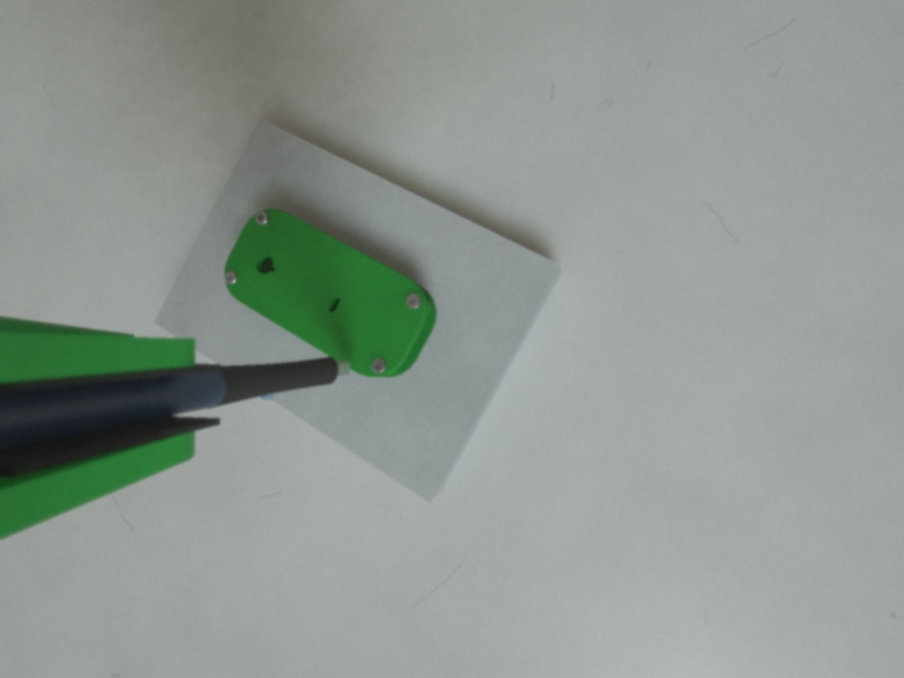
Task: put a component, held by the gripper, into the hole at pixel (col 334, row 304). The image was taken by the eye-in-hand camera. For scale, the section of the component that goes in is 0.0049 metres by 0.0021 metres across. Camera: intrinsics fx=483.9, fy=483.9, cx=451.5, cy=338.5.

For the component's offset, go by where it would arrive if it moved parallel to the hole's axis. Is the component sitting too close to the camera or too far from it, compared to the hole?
Too close
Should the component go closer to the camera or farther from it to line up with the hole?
Farther
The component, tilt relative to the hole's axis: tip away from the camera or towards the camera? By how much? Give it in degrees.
away, 1 degree
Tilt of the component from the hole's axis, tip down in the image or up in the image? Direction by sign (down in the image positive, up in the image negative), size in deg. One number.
-4
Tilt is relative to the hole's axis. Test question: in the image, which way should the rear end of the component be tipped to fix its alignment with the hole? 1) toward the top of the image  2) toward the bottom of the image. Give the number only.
1
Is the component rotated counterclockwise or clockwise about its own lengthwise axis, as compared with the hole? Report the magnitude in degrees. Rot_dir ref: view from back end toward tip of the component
counterclockwise, 23 degrees
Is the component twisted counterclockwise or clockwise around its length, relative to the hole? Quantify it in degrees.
counterclockwise, 23 degrees
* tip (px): (346, 368)
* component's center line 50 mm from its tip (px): (234, 383)
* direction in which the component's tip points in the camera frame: [0.21, 0.00, 0.98]
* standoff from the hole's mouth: 0.6 cm
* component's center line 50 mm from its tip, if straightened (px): (233, 363)
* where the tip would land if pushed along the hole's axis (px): (354, 368)
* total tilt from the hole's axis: 4 degrees
